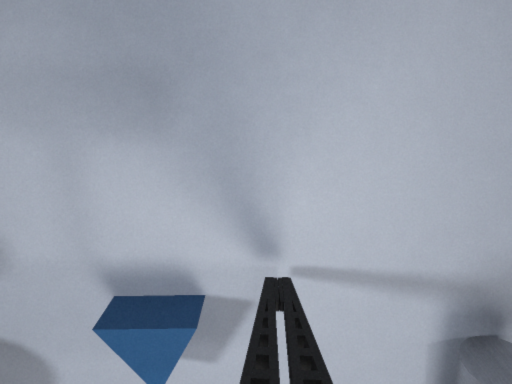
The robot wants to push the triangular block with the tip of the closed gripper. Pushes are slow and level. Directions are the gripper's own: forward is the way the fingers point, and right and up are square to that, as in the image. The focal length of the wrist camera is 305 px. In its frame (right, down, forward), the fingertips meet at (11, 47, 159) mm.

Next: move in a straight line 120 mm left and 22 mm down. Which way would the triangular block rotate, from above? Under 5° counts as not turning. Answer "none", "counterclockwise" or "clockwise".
none
